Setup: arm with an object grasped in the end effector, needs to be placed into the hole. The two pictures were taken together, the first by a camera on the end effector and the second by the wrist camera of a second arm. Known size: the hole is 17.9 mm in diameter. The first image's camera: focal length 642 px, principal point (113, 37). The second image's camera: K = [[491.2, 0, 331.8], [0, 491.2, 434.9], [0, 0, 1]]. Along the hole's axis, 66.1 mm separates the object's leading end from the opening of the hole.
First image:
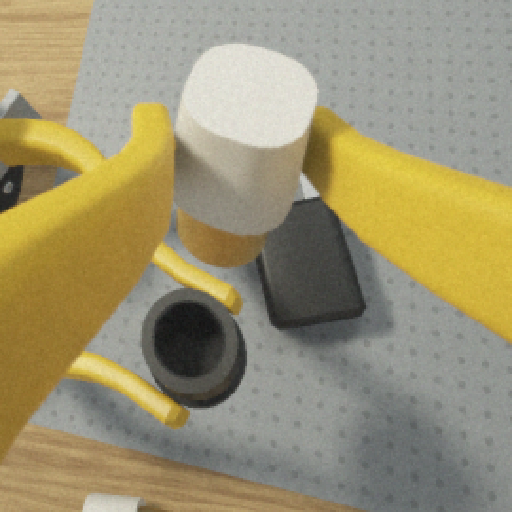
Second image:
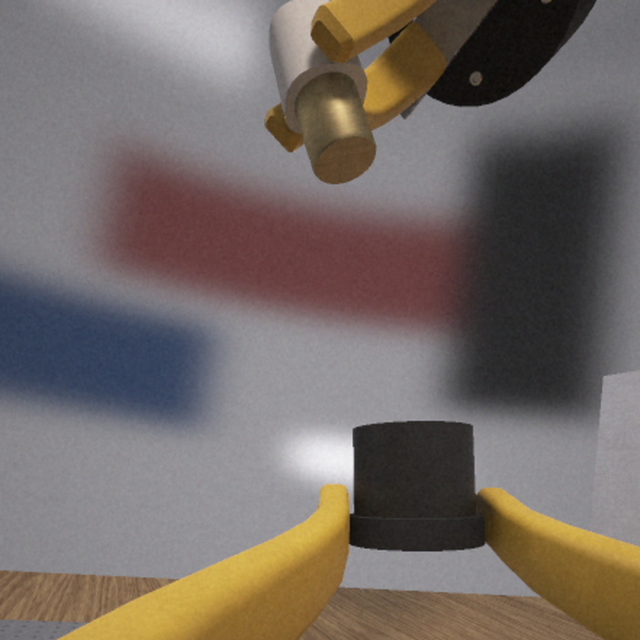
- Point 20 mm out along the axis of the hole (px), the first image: (179, 323)
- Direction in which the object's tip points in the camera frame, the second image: [0.28, 0.95, -0.15]
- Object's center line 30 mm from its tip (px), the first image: (243, 123)
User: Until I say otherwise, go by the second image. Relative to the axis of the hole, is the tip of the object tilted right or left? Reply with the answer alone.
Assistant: Right
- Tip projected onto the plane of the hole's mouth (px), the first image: (236, 306)
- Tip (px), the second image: (345, 161)
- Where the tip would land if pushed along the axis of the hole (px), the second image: (348, 432)
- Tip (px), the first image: (221, 227)
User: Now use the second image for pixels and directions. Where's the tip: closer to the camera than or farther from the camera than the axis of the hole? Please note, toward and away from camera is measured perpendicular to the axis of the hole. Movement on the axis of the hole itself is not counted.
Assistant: Farther
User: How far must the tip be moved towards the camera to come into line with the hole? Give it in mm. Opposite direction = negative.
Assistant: 5.8
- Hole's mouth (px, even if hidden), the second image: (411, 428)
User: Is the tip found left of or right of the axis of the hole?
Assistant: Left
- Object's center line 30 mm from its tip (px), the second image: (311, 58)
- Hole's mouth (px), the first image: (188, 338)
